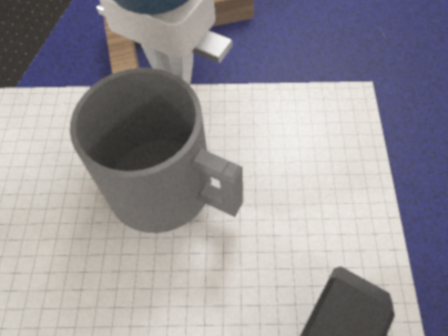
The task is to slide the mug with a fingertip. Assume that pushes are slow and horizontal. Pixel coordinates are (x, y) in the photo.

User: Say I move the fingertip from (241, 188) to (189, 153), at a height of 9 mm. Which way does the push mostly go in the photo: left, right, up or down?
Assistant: left

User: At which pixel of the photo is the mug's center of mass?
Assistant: (158, 162)

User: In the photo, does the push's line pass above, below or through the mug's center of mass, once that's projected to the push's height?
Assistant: Above it

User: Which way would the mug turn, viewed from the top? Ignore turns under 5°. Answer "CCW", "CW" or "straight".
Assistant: CCW
